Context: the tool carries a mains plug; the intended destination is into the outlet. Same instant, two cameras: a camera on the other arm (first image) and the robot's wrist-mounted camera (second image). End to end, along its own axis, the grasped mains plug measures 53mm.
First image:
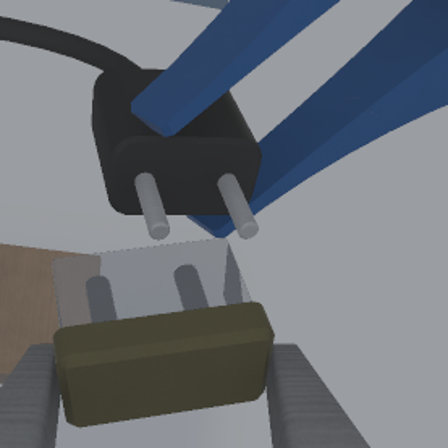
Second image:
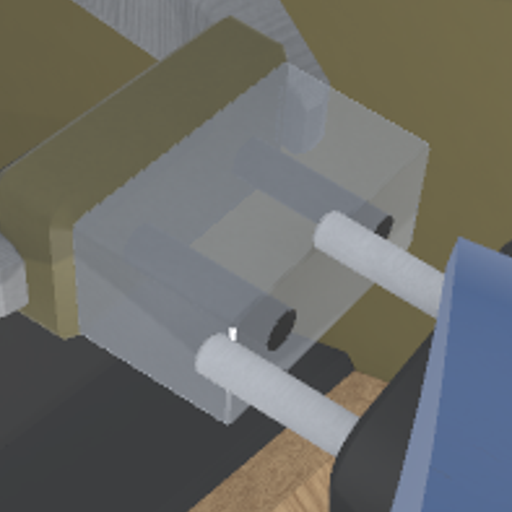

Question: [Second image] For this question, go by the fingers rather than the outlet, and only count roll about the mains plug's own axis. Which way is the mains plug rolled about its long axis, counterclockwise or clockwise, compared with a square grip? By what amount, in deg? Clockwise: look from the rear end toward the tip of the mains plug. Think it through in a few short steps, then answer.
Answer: Across its tip, its midline runs from (192,364) to (334,214)
Square in the fingers, that would run from (199,315) to (323,261)
So it's rolled about 32° counterclockwise
=> 32° counterclockwise

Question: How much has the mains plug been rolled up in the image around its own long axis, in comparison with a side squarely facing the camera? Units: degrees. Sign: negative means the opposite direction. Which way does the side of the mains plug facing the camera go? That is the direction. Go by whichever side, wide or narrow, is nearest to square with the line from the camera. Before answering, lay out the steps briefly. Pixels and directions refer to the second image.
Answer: Across its tip, its midline runs from (192,364) to (334,214)
Square to the camera, that would run from (206,386) to (326,186)
So it's rolled about 30° up in the image
=> 30

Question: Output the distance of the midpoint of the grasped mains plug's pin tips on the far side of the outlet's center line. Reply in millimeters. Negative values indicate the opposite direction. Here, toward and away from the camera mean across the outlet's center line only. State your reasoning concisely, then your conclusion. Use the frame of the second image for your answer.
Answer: The second image: tip at (266,286), outlet at (333,281)
The first image: tip at (205,232), outlet at (141,279)
Let g be the gap along the axis, d the offset away from the second image's camera, and s the offset downward in the second image
s ≈ 4.1 mm
In the second image it looks -5.3 mm out along the axis: 0.94 g + 0.33 d = -5.3
In the first image it looks 14.9 mm across the axis (right is positive): -0.74 d + 0.67 s = 14.9
Solving: g = 0.1 mm, d = -16.4 mm
=> -16.4

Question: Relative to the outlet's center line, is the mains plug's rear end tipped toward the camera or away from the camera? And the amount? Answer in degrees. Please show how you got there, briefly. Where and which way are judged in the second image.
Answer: Tip at (266,286)
10 mm back along its center line: (349,336)
If it were straight, that would be at (349,336)
The difference has a component of 0.0 px toward the camera
At about 3.13 px/mm, that's 0.0 / 3.13 = 0.0 mm
Its rear end leans asin(0.0 / 10) = 0° that way
=> 0°

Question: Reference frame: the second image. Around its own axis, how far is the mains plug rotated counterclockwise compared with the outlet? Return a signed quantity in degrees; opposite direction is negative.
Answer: 8
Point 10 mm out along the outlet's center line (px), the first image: (134,249)
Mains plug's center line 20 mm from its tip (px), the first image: (184,177)
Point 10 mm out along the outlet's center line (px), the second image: (407,325)
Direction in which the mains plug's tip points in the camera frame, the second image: [-0.85, -0.51, 0.14]
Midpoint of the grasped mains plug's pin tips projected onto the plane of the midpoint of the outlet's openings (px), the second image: (265,285)
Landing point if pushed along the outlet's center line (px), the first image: (205,232)

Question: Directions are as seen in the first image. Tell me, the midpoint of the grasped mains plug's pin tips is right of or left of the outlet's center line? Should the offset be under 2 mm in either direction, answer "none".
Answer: Right
